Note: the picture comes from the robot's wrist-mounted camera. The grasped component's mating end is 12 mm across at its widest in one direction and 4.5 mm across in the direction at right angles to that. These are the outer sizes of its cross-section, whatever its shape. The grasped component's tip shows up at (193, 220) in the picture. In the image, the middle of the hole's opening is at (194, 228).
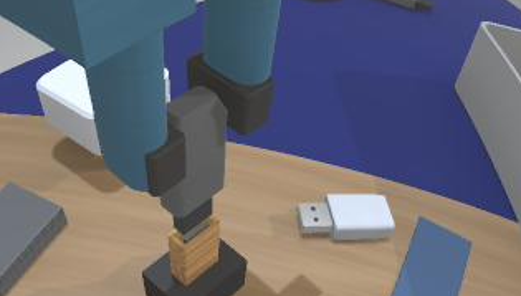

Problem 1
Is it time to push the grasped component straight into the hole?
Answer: Yes. It's lined up and straight, so guide it straight in.

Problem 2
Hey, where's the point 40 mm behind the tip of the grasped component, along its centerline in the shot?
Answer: (190, 120)

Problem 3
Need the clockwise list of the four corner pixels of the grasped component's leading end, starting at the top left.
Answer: (173, 227), (202, 205), (212, 214), (183, 236)

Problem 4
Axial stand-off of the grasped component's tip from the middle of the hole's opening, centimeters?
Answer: 0.3 cm

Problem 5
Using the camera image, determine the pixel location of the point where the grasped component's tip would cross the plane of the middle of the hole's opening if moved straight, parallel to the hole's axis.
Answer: (193, 227)

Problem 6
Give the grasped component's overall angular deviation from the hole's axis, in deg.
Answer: 0 degrees
